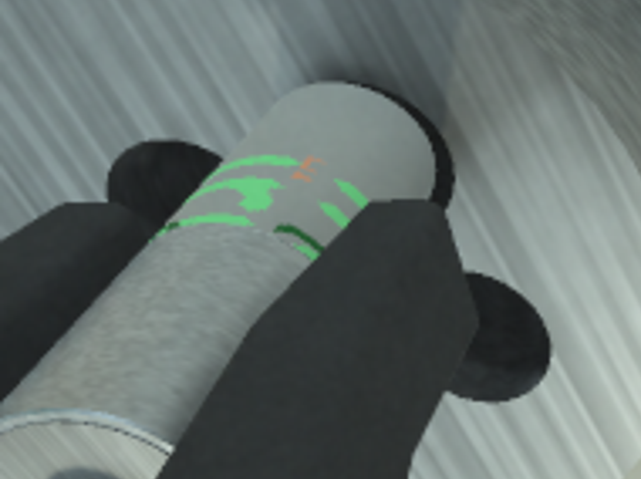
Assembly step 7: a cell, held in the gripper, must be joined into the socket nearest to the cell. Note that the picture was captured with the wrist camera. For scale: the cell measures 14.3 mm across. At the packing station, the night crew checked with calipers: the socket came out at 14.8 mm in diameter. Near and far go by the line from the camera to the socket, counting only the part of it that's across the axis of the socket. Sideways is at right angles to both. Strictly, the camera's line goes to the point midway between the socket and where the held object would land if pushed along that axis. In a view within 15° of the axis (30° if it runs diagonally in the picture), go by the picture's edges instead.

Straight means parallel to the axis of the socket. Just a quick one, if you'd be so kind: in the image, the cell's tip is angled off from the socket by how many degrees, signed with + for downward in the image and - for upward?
-8.1°
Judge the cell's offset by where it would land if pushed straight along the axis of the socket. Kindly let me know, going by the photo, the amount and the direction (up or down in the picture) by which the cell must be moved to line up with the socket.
Down, 1 mm
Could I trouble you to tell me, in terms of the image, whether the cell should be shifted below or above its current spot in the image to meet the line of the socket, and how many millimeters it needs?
Below, 1 mm
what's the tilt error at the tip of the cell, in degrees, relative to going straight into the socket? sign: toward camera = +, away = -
-5.2°
